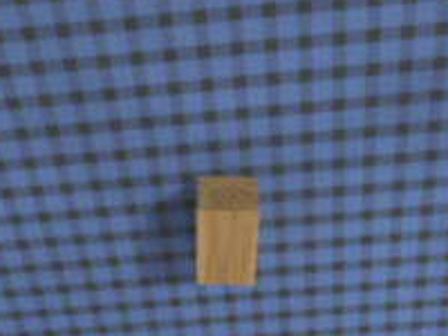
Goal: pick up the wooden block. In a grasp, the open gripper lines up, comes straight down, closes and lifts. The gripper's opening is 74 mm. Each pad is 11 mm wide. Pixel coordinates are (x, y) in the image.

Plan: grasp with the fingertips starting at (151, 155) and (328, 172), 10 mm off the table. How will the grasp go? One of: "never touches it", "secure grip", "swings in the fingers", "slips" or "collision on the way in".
never touches it
